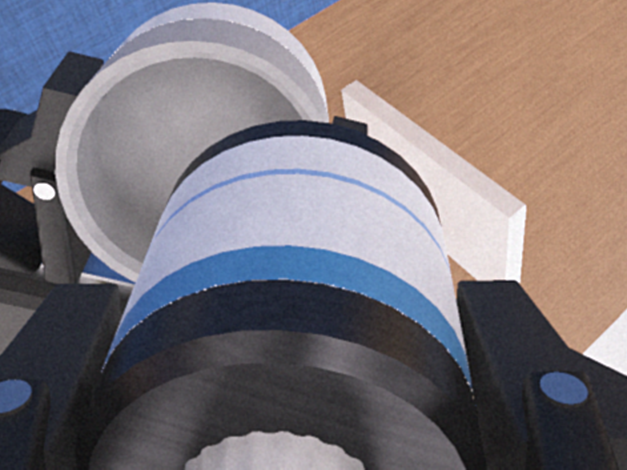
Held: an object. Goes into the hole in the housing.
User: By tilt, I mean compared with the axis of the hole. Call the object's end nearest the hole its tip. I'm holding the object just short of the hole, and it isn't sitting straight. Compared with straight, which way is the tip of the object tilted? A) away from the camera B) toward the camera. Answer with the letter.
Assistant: B
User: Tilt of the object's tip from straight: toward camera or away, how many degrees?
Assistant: Toward, 8°
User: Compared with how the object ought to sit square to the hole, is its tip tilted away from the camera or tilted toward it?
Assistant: Toward it
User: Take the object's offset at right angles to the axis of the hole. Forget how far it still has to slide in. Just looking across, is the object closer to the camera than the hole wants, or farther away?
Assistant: closer
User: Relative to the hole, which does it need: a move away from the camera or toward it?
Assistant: away
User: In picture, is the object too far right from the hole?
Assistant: Yes
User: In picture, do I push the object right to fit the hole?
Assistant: No
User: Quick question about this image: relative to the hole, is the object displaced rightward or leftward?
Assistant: It's displaced rightward.
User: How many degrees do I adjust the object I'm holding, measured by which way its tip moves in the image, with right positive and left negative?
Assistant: -3°
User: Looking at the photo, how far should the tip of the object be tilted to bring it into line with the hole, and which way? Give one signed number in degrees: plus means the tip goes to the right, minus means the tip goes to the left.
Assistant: -3°
